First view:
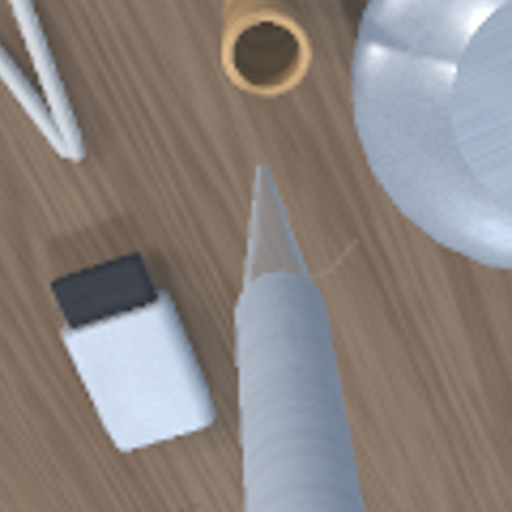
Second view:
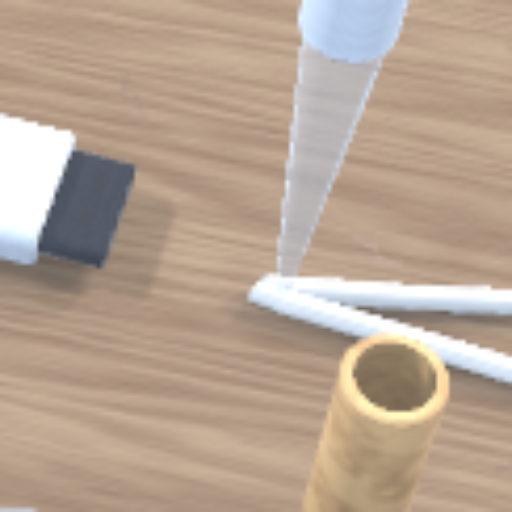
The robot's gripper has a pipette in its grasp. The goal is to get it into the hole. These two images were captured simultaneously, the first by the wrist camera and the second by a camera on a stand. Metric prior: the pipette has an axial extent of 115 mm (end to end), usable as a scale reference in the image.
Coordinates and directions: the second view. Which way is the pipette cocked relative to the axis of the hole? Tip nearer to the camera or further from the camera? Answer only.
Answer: Further

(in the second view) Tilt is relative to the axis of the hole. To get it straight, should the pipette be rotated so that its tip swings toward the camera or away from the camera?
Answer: Toward the camera

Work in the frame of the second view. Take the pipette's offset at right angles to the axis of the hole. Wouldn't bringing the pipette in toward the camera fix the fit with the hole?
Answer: Yes

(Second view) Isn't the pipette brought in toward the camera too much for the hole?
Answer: No

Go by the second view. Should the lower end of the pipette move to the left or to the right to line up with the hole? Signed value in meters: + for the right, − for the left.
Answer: 0.015

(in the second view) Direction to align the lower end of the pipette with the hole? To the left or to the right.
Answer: Right

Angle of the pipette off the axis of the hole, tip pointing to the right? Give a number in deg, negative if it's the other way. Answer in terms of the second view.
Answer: -1

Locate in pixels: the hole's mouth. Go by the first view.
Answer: (266, 54)

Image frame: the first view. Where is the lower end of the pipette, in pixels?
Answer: (262, 168)

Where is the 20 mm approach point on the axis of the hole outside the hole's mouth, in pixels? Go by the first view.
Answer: (269, 98)

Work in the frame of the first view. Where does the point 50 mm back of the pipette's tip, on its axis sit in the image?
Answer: (281, 324)

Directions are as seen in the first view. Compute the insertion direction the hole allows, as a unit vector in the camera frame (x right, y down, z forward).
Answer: [0.00, -0.52, 0.85]

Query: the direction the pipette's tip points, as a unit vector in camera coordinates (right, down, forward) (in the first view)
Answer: [-0.03, -0.50, 0.86]

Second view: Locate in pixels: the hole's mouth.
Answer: (395, 376)

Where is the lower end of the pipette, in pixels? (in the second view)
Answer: (282, 287)

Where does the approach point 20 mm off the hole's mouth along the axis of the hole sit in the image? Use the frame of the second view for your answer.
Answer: (427, 272)

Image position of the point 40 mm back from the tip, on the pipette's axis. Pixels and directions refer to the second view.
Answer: (337, 69)

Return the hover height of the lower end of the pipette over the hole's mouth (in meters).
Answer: 0.003 m

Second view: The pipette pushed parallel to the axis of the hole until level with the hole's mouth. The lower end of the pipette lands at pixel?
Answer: (278, 303)

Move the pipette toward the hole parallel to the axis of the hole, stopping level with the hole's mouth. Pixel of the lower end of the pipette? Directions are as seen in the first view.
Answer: (262, 161)

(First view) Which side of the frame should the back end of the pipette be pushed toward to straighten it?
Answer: Left

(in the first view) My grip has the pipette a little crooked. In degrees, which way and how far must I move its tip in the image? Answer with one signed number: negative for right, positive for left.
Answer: -2°
